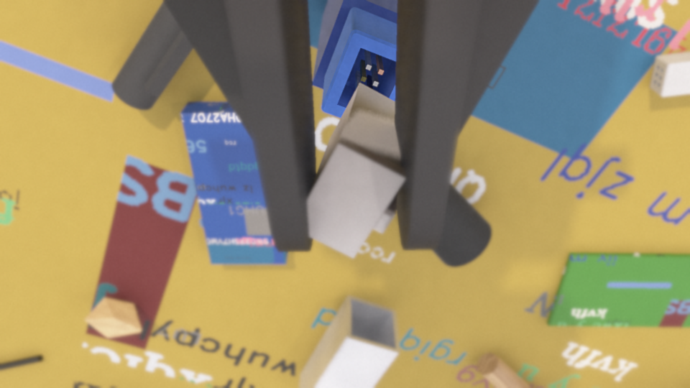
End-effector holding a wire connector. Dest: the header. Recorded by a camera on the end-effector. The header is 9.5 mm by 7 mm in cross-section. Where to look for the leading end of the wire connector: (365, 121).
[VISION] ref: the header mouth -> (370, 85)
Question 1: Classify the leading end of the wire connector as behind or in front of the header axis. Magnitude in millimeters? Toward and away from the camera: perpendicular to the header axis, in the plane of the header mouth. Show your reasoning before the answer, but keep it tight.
Tip at (365, 121), header at (370, 85)
Gap along the axis ≈ 9.1 mm
Pushed straight in, it lands at (363, 95)
Its miss has a component of 9.9 px away from the viewer
Scale that way ≈ 6.26 px/mm
Offset = 9.9 / 6.26 = 1.6 mm
Answer: behind, 1.6 mm
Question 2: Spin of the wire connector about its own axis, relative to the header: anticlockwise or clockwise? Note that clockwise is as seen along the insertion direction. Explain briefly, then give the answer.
Across its tip, its midline runs from (344, 110) to (386, 132)
Matched to the header, that would run from (343, 112) to (387, 130)
So it's rolled about 5° clockwise
Answer: clockwise
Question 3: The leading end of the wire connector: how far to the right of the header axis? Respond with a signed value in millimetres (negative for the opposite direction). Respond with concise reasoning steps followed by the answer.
Tip at (365, 121), header at (370, 85)
Gap along the axis ≈ 9.1 mm
Pushed straight in, it lands at (363, 95)
Its miss has a component of 6.9 px to the left
Scale that way ≈ 6.63 px/mm
Offset = 6.9 / 6.63 = 1.0 mm
Answer: -1.0
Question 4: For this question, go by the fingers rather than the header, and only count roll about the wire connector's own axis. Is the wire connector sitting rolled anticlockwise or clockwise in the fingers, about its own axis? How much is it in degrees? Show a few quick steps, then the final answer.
Across its tip, its midline runs from (344, 110) to (386, 132)
Square in the fingers, that would run from (342, 121) to (389, 122)
So it's rolled about 28° clockwise
Answer: clockwise, 28°
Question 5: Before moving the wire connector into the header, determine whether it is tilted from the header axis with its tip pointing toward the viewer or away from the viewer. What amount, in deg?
away, 6°
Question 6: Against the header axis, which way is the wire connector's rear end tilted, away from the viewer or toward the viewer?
toward
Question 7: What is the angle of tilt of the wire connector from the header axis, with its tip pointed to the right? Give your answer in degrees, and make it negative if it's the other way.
+6
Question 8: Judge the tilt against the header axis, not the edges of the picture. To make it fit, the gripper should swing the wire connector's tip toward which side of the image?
Left
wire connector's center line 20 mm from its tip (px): (350, 187)
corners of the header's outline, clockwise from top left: (360, 47), (404, 64), (378, 119), (337, 104)
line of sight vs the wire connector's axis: 20°
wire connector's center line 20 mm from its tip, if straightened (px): (371, 204)
